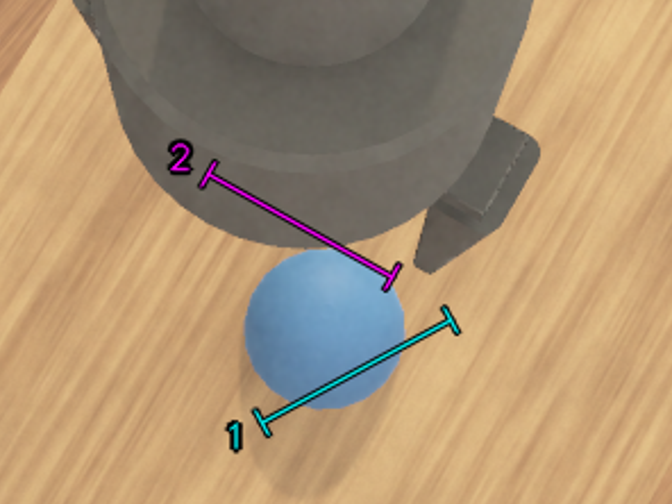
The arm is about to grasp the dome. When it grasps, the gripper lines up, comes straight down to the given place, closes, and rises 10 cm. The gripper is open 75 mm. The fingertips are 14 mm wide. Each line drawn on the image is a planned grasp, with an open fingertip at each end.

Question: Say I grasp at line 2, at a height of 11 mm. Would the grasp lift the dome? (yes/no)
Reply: no
